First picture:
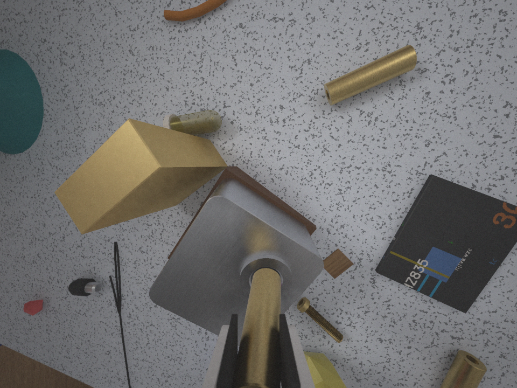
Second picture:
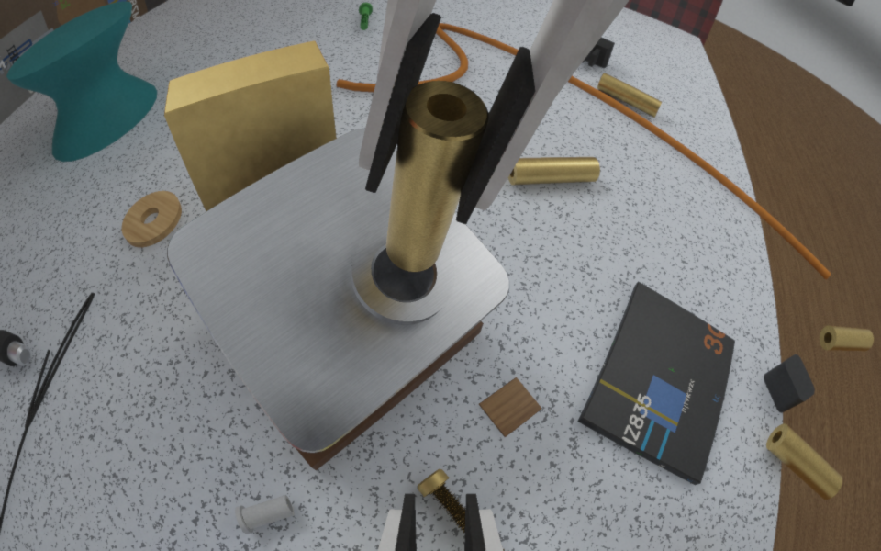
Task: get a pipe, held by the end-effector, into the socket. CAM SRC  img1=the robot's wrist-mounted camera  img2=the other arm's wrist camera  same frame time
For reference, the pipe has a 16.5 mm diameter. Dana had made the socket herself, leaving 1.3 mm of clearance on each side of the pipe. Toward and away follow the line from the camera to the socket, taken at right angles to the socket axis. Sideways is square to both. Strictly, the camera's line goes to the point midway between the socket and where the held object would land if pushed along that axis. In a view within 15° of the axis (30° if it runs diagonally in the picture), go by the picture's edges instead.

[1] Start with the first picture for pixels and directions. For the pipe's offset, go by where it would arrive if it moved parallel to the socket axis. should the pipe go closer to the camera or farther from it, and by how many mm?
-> farther from the camera, 6 mm
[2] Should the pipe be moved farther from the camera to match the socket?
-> Yes
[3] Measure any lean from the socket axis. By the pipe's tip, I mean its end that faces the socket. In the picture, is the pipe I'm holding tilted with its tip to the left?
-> No
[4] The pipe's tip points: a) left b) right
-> b
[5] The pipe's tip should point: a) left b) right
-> a
